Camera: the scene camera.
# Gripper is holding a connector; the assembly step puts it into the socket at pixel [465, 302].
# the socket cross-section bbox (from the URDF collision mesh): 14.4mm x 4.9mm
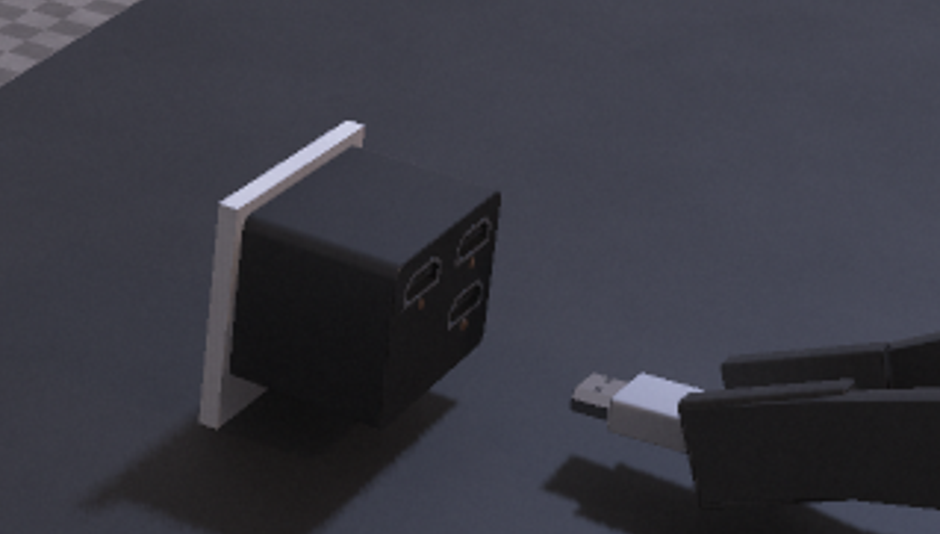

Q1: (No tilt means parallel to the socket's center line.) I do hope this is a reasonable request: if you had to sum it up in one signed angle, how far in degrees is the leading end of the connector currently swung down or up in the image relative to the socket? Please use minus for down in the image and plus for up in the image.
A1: -3°
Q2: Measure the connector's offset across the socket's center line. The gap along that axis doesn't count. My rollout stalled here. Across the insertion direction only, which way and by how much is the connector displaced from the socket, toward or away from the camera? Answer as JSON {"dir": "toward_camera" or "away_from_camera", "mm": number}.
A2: {"dir": "away_from_camera", "mm": 5.9}
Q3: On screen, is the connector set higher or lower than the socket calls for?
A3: lower
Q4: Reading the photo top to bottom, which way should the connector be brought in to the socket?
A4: Toward the top
